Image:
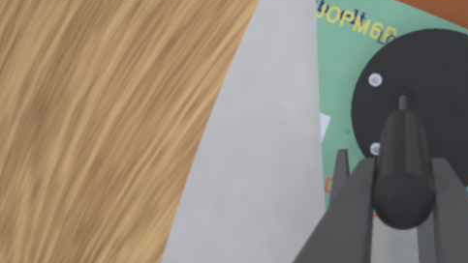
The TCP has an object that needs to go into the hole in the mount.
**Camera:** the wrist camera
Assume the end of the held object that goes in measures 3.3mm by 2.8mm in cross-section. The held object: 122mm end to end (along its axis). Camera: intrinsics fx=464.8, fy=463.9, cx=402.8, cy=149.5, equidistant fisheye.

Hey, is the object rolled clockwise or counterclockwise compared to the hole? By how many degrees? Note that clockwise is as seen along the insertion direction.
Hard to tell from this view: somewhere between 22° clockwise and 12° counterclockwise. A closer look or another angle would help.

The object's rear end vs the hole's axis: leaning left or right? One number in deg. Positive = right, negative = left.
0
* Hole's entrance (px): [403, 97]
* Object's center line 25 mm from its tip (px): [403, 109]
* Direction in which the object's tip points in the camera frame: [0.00, -0.31, 0.95]
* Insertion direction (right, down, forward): [0.00, -0.31, 0.95]
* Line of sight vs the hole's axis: 11°

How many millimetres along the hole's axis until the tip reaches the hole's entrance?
Hard to tell from nearly end-on: probably 0 to 14 mm. A side view would settle it.
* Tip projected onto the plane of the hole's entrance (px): [403, 97]
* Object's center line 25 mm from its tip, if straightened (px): [403, 109]
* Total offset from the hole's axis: 0 mm
